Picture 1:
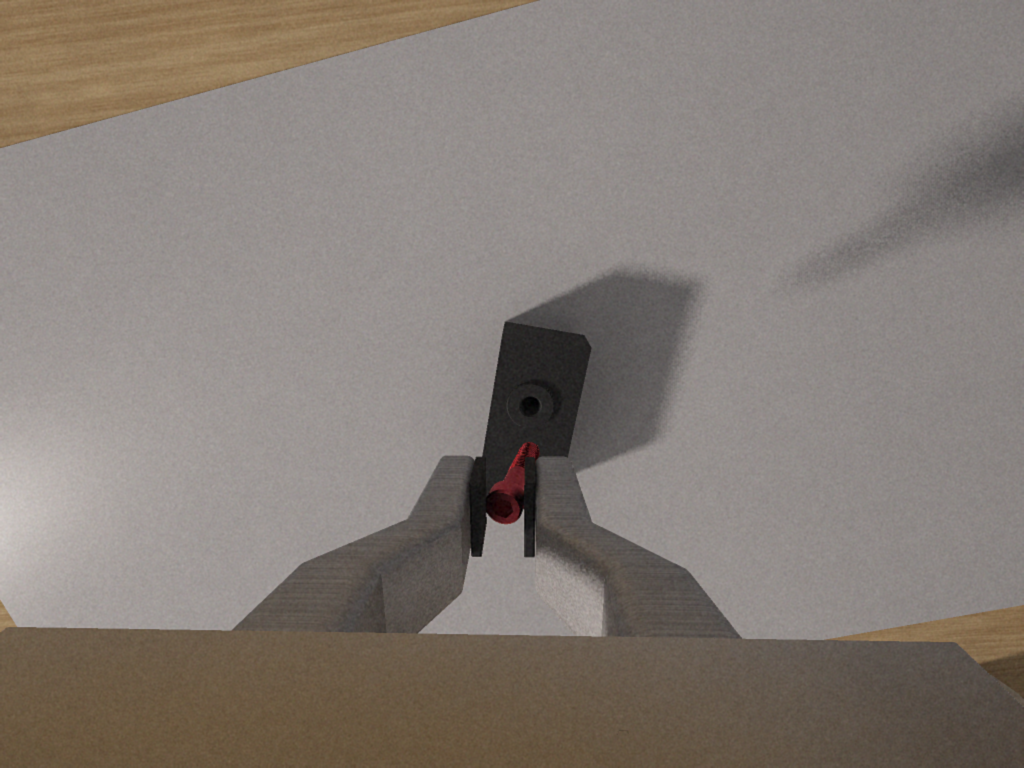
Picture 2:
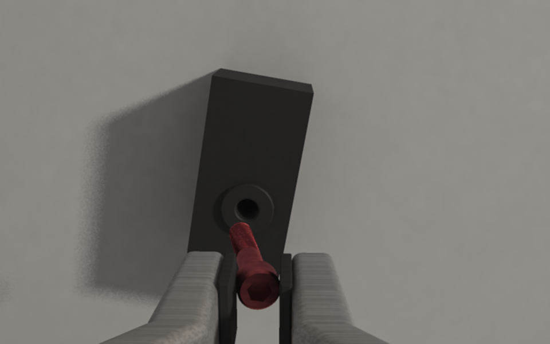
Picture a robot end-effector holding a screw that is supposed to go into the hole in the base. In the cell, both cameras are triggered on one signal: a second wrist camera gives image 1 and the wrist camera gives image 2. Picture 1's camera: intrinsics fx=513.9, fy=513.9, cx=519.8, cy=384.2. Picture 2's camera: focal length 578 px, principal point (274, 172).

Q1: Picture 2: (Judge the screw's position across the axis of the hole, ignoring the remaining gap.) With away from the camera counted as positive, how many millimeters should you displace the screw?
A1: 3.9 mm
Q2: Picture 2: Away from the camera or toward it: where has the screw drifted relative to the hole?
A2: Toward it
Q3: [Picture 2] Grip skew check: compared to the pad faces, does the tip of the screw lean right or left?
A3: left
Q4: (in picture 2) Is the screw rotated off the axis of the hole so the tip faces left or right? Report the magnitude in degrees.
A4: left, 11.4°
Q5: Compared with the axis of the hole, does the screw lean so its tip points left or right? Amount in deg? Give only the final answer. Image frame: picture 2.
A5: left, 11.4°
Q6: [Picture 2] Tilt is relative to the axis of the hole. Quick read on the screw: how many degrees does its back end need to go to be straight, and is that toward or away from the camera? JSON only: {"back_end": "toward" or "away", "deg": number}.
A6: {"back_end": "away", "deg": 2.8}
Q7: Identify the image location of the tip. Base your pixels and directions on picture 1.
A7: (530, 450)
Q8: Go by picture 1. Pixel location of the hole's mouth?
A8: (530, 406)
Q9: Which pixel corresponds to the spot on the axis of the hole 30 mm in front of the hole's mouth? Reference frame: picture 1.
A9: (531, 440)
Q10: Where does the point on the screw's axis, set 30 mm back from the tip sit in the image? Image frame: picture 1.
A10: (506, 500)
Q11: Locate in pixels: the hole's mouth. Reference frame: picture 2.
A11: (247, 210)
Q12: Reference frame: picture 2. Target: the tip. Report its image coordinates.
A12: (240, 232)
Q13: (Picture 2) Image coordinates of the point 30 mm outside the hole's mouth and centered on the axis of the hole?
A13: (238, 248)
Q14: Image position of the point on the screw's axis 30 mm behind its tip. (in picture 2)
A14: (257, 283)
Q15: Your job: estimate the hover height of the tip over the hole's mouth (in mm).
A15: 28.6 mm
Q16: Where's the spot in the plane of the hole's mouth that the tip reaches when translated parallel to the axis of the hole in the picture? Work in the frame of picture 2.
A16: (248, 198)
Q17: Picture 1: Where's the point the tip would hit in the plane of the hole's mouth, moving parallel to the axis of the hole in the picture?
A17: (529, 417)
